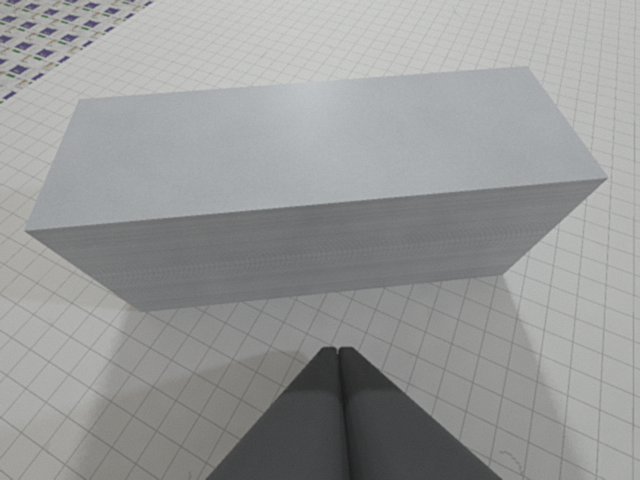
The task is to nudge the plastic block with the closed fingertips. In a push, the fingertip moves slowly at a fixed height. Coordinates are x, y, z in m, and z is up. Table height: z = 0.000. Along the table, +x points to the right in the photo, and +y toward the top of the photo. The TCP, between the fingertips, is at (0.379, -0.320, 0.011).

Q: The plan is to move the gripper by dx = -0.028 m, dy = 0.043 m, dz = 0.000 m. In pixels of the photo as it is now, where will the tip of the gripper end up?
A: (256, 229)

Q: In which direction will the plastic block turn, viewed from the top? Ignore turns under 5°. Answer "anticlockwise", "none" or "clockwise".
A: clockwise
